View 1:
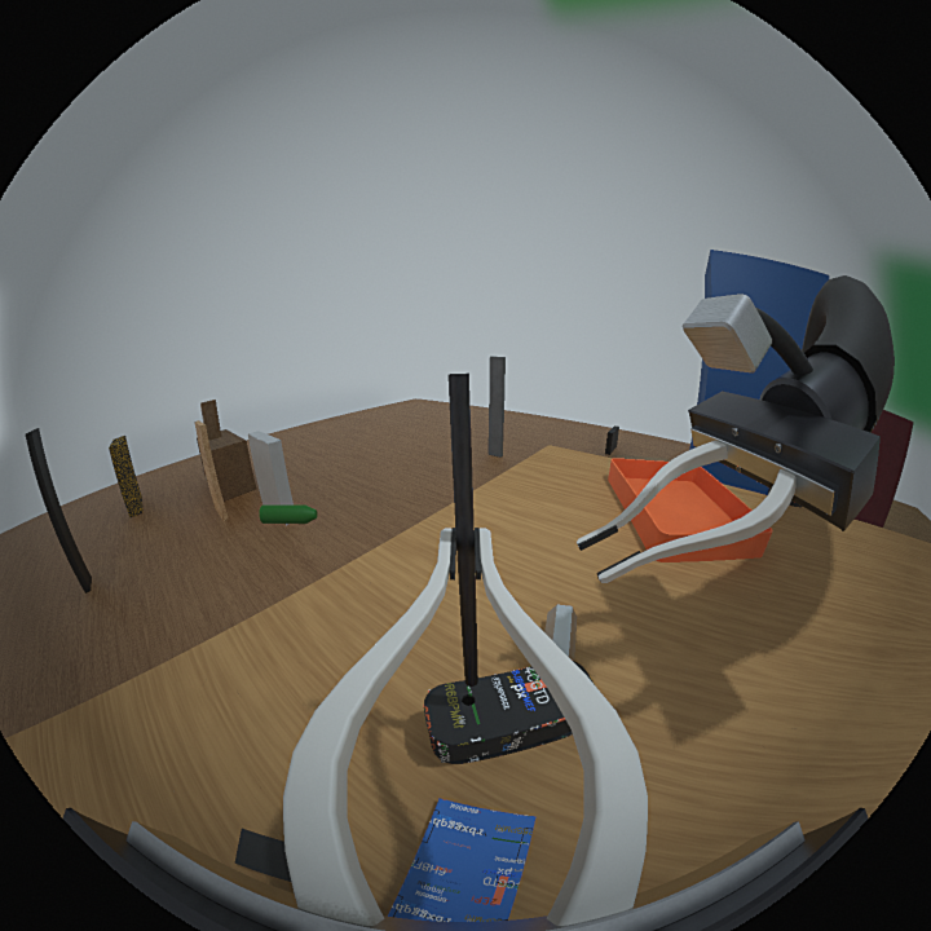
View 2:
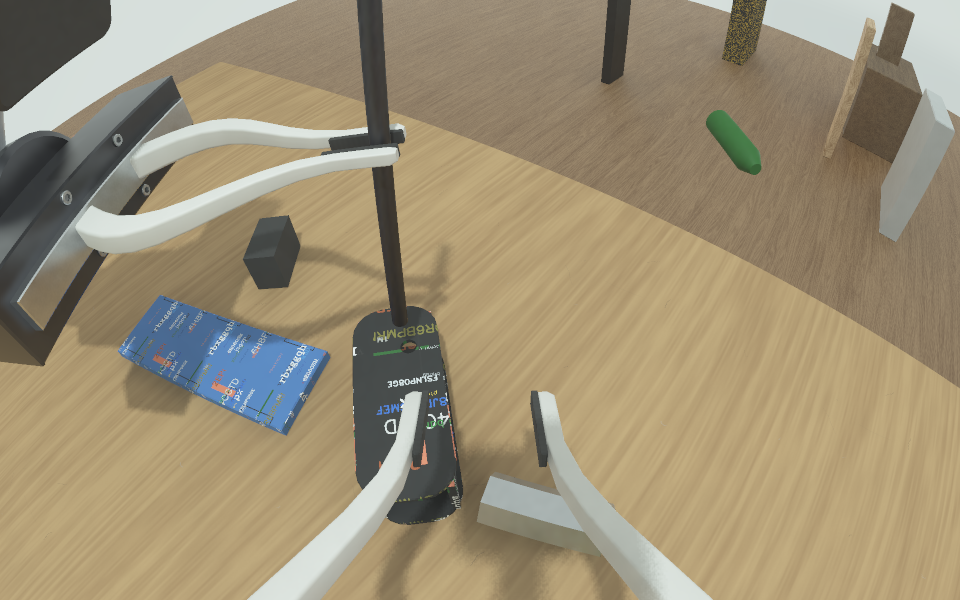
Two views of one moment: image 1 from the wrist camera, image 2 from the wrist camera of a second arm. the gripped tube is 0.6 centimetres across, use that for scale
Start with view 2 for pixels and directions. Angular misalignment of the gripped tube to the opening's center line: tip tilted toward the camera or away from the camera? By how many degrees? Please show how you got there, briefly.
Tip at (400, 320)
50 mm back along its center line: (387, 214)
If it were straight, that would be at (373, 218)
The difference has a component of 0.6 px away from the camera
At about 2.01 px/mm, that's 0.6 / 2.01 = 0.3 mm
Its back end leans asin(0.3 / 50) = 0° that way
Final answer: 0°
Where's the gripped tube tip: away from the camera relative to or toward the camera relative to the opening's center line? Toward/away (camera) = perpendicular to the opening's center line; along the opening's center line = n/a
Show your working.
View 2: tip at (400, 320), opening at (408, 346)
View 1: tip at (471, 681), opening at (468, 700)
Let g be the gap along the axis, d the offset away from view 2's camera, and s the offset to the right in view 2
s ≈ -0.5 mm
In view 2 it looks 10.2 mm out along the axis: 0.6 g + 0.8 d = 10.2
In view 1 it looks 8.9 mm out along the axis: 0.48 g - 0.32 d + 0.81 s = 8.9
Solving: g = 18.6 mm, d = -1.2 mm
Final answer: Toward
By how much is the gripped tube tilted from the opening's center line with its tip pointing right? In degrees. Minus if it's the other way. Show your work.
Tip at (400, 320)
50 mm back along its center line: (387, 214)
If it were straight, that would be at (373, 218)
The difference has a component of 14.5 px right
At about 3.28 px/mm, that's 14.5 / 3.28 = 4.4 mm
Its back end leans asin(4.4 / 50) = 5° that way, so its tip points left
Final answer: -5
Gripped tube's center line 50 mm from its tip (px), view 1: (467, 600)
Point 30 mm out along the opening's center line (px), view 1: (469, 667)
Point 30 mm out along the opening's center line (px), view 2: (395, 298)
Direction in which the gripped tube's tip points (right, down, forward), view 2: [-0.04, 0.67, 0.74]
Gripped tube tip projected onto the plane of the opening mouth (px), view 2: (407, 348)
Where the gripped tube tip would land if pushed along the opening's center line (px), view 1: (471, 700)
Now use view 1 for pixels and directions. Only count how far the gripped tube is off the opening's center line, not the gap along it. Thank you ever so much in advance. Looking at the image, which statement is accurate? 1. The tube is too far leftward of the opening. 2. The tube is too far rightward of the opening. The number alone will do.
2
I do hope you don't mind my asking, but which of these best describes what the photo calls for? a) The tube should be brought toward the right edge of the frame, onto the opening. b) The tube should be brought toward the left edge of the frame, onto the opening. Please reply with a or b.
b
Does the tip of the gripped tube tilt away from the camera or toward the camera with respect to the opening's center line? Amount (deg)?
Toward, 5°
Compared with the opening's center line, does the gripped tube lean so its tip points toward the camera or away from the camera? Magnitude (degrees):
Toward, 5°
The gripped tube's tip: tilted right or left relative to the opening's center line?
Right
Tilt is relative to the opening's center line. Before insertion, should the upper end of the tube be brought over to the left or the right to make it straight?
right
